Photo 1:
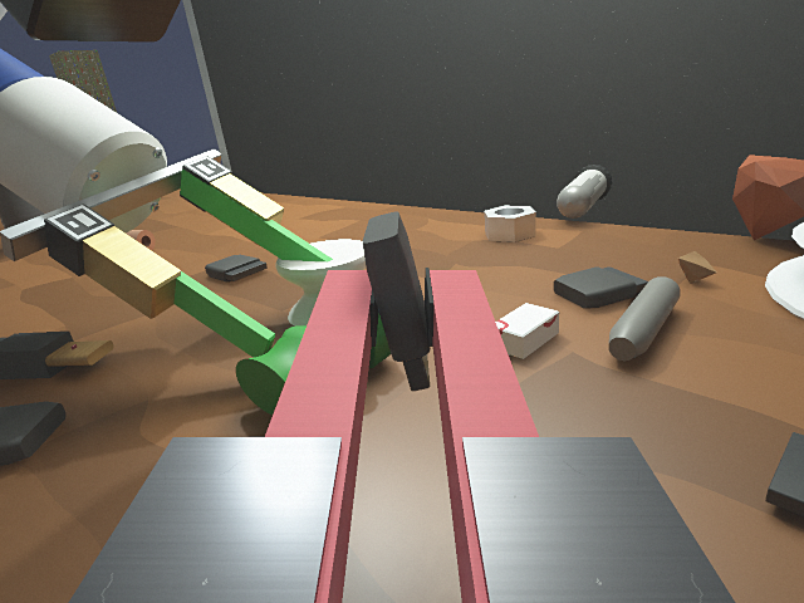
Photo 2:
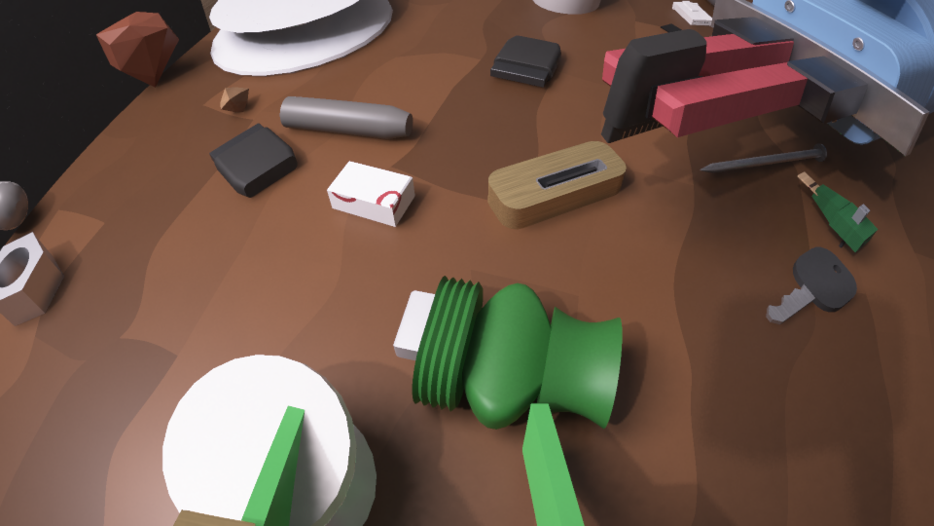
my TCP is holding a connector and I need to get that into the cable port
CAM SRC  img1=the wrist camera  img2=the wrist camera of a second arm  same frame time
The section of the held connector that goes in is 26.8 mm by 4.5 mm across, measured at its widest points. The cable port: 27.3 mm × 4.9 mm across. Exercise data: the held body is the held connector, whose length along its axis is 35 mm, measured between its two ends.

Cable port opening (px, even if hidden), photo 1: (484, 429)
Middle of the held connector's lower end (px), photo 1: (419, 361)
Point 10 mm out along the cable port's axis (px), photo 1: (483, 400)
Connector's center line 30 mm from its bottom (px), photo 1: (387, 247)
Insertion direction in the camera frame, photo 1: [0.11, 0.91, 0.39]
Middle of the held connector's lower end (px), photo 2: (637, 128)
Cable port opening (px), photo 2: (572, 173)
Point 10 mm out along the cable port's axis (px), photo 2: (576, 153)
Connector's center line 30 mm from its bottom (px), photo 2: (665, 55)
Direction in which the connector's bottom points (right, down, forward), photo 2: [-0.02, 0.48, 0.88]
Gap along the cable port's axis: 30.4 mm
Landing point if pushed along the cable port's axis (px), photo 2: (619, 195)
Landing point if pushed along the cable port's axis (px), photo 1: (430, 458)
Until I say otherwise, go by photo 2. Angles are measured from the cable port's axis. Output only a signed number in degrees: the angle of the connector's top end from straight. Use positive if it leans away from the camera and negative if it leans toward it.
-7
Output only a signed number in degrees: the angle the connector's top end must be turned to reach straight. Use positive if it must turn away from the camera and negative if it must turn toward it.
7
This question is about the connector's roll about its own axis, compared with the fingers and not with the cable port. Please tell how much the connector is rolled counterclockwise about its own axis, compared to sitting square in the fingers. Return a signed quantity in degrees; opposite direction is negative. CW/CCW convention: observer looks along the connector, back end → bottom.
0
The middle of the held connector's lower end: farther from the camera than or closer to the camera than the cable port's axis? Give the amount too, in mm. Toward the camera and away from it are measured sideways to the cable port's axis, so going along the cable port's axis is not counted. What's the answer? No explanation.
Closer, 5.1 mm
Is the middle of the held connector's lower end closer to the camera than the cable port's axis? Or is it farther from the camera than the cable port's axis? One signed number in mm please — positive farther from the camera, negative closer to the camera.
-5.1
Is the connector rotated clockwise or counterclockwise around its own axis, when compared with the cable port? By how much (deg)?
0°
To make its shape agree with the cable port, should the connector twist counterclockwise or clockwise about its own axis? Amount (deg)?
0°
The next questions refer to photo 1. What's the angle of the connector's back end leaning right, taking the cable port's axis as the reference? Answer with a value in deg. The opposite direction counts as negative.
-8
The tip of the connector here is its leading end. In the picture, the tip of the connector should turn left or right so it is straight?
left
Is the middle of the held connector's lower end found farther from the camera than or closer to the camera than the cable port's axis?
Closer
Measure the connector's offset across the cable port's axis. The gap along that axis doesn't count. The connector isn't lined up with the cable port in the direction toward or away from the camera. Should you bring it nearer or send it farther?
Farther
